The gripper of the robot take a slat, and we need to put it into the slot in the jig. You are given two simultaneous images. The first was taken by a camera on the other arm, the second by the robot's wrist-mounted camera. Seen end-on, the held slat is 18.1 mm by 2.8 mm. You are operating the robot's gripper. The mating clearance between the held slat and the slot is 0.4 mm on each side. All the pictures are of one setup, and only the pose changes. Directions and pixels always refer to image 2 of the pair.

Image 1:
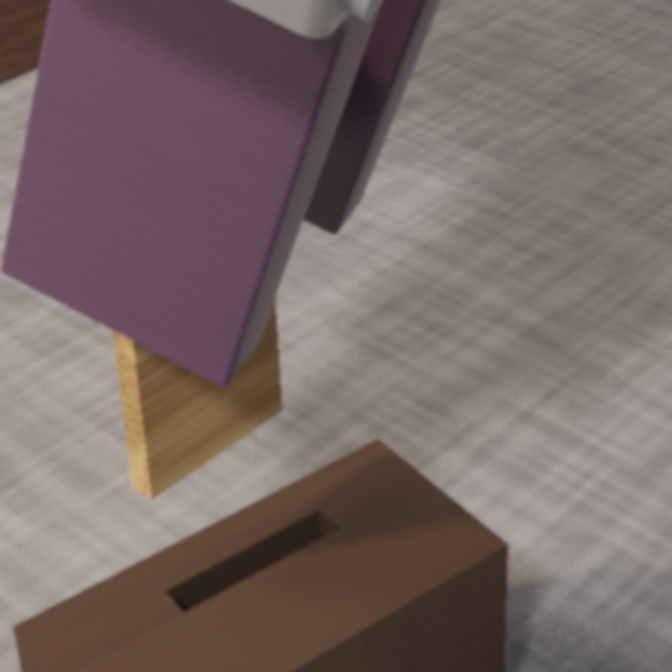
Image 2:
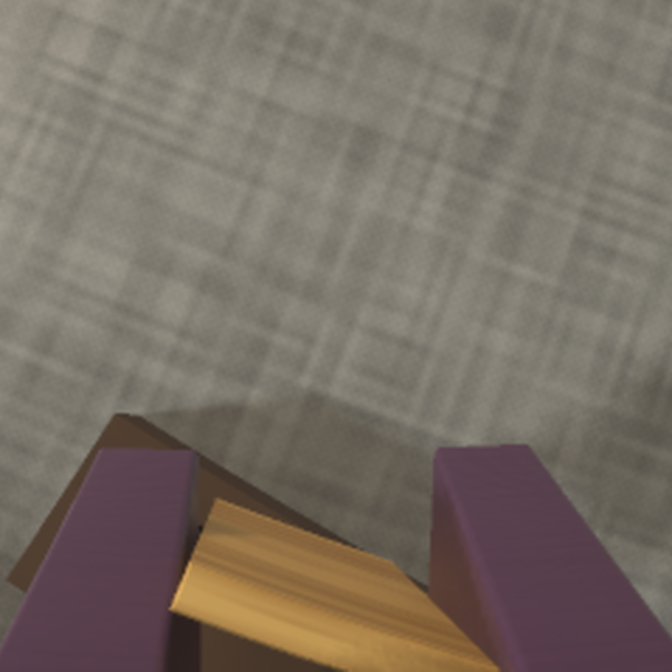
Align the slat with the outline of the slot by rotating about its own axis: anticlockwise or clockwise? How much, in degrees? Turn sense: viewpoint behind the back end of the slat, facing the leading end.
clockwise, 11°
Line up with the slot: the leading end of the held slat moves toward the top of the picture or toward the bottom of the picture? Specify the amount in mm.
down, 6 mm
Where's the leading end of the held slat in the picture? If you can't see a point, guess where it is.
(298, 543)

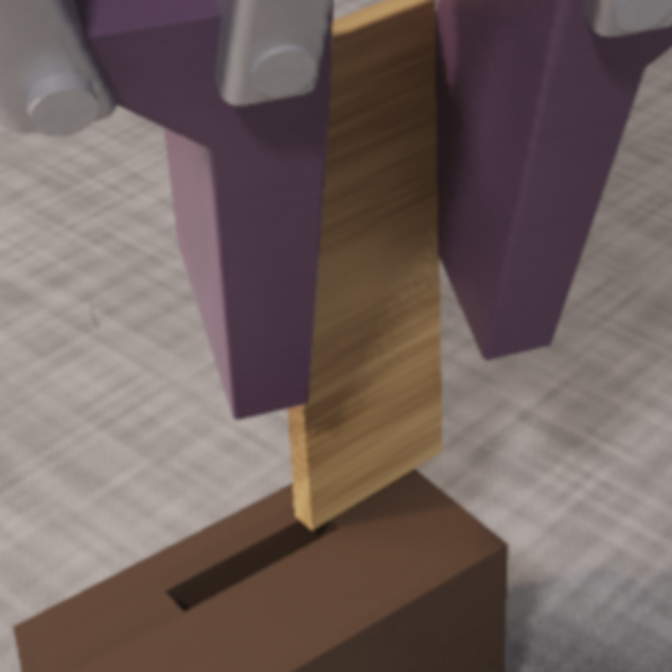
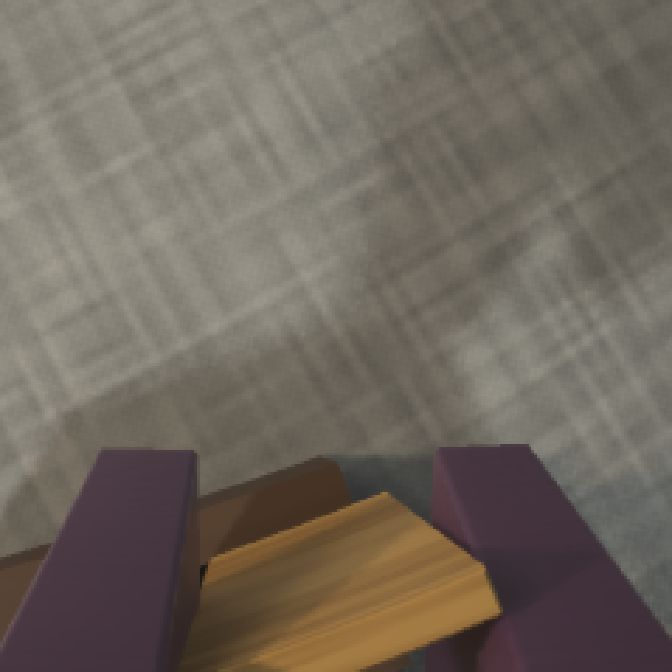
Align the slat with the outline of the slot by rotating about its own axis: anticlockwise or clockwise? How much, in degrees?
clockwise, 2°
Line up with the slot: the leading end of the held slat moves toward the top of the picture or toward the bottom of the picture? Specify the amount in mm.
down, 6 mm
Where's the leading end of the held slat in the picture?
(304, 538)

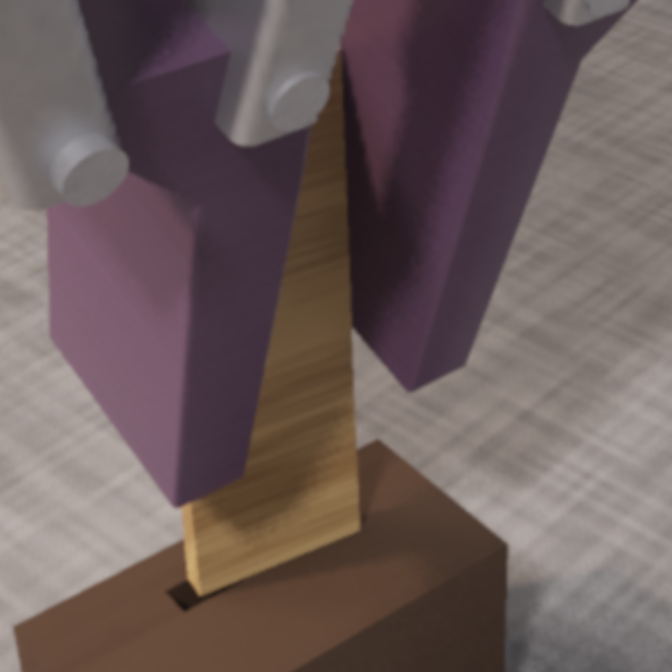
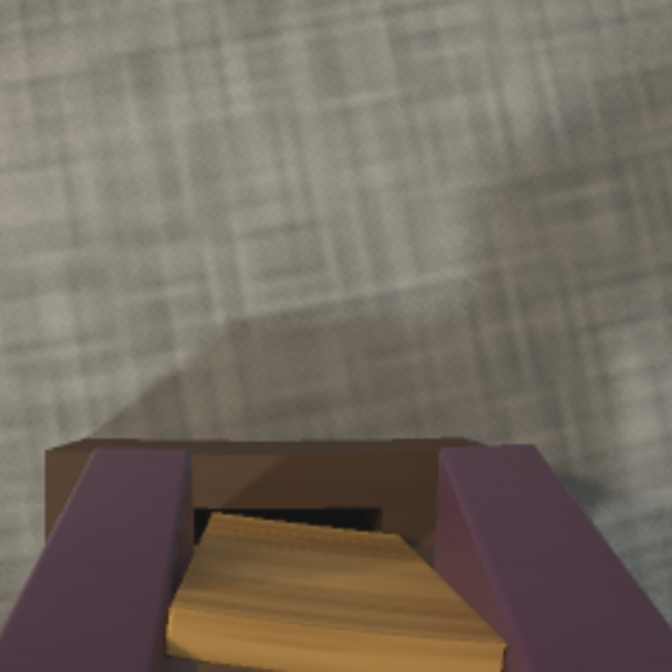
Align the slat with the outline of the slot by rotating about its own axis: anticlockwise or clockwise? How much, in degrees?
anticlockwise, 8°
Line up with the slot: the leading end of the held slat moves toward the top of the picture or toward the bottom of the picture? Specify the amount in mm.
up, 1 mm
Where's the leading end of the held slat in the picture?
(303, 538)
